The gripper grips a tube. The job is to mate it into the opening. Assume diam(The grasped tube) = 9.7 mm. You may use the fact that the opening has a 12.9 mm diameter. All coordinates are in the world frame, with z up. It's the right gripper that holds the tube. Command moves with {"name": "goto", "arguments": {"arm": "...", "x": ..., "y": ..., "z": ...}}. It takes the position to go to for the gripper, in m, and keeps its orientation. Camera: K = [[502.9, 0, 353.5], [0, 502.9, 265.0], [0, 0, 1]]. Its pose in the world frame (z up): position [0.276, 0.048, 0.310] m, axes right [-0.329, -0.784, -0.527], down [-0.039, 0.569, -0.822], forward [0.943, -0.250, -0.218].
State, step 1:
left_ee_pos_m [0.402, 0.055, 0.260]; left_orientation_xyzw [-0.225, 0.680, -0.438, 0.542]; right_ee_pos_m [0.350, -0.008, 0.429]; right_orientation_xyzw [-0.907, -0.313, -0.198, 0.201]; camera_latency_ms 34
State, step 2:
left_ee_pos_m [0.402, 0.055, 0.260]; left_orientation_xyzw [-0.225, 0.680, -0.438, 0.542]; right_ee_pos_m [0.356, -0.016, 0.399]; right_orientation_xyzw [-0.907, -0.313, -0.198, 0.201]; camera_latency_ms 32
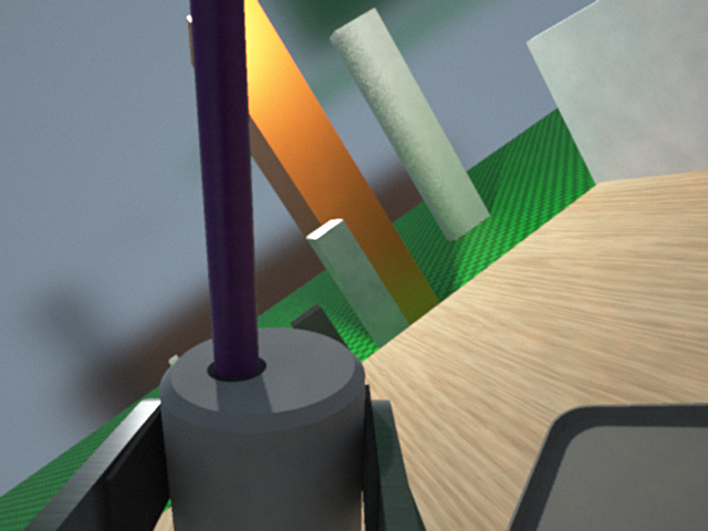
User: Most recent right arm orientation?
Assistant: [-0.907, -0.313, -0.198, 0.201]
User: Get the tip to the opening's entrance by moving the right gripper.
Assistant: {"name": "goto", "arguments": {"arm": "right", "x": 0.356, "y": -0.016, "z": 0.399}}
